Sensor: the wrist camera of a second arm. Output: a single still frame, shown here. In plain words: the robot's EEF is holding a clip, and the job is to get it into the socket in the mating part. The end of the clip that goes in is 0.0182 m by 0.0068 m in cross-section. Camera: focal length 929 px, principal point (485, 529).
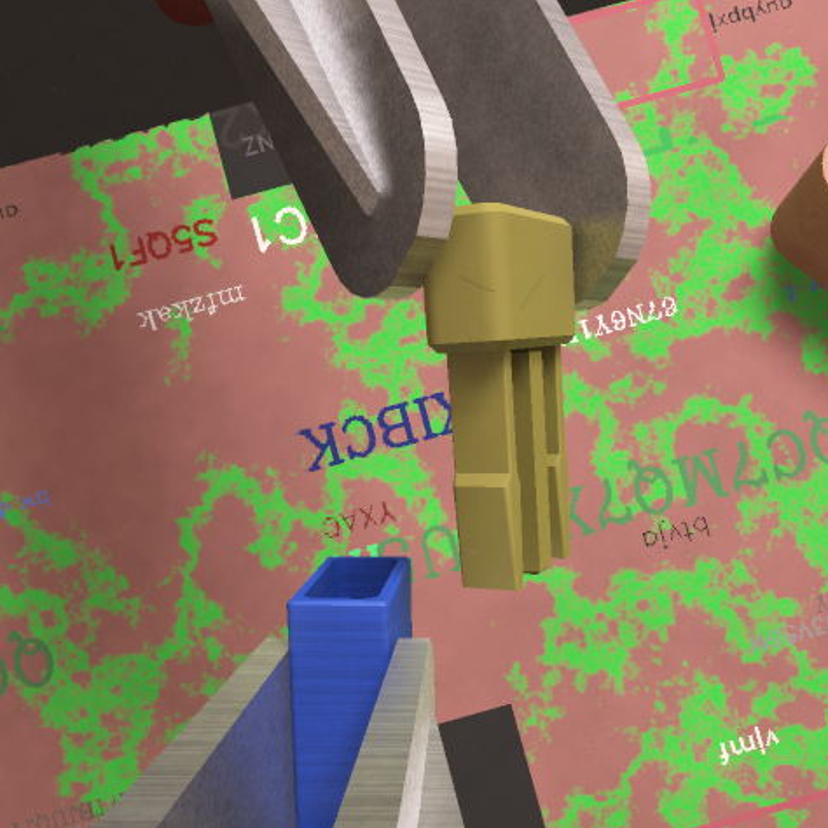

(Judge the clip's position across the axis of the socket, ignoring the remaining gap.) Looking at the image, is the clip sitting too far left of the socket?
No

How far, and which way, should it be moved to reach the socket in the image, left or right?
19.4 mm left

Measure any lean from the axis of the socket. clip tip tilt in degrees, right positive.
4

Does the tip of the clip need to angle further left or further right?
Further left

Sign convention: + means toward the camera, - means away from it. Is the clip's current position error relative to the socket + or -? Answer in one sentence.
The error is +.

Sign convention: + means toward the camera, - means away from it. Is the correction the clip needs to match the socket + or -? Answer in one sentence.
The correction is -.
